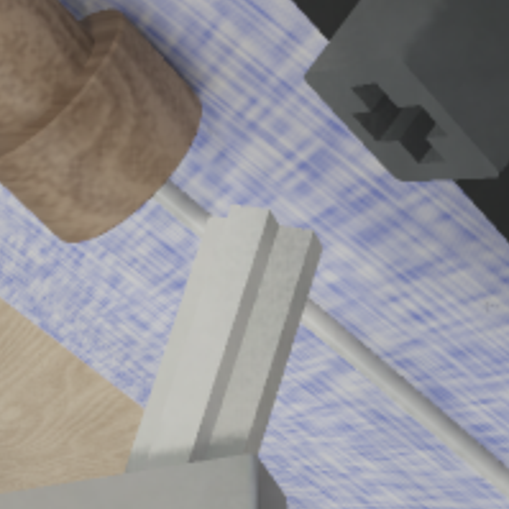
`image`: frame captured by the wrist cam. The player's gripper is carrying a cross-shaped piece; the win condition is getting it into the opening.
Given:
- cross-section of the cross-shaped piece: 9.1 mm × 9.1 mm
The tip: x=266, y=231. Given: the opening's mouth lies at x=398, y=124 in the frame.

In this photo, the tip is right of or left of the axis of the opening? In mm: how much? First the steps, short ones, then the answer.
Tip at x=266, y=231, opening at x=398, y=124
Gap along the axis ≈ 13.8 mm
Pushed straight in, it lands at x=361, y=102
Its miss has a component of 42.4 px left
Scale that way ≈ 12.06 px/mm
Offset = 42.4 / 12.06 = 3.5 mm
So: left, 3.5 mm
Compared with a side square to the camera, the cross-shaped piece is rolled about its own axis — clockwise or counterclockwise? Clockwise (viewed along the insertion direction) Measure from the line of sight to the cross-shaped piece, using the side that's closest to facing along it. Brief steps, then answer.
Across its tip, its midline runs from x=215, y=224 to x=318, y=238
Square to the camera, that would run from x=212, y=215 to x=319, y=247
So it's rolled about 23° counterclockwise
So: counterclockwise
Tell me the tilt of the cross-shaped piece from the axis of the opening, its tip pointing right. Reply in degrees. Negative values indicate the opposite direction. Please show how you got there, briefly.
Tip at x=266, y=231
10 mm back along its center line: x=229, y=343
If it were straight, that would be at x=195, y=327
The difference has a component of 37.8 px right
At about 12.32 px/mm, that's 37.8 / 12.32 = 3.1 mm
Its rear end leans asin(3.1 / 10) = 18° that way, so its tip points left
So: -18
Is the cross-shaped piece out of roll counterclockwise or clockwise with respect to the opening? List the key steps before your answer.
Across its tip, its midline runs from x=215, y=224 to x=318, y=238
Matched to the opening, that would run from x=234, y=239 to x=300, y=223
So it's rolled about 36° clockwise
So: clockwise
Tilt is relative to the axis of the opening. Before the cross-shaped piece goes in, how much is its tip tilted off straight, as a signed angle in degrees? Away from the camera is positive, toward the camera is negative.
+3°
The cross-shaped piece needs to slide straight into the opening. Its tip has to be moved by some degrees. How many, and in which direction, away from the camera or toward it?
3 degrees, toward the camera.
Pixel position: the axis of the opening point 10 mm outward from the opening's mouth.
x=328, y=218
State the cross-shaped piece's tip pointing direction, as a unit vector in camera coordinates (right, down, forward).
[0.32, -0.93, 0.16]
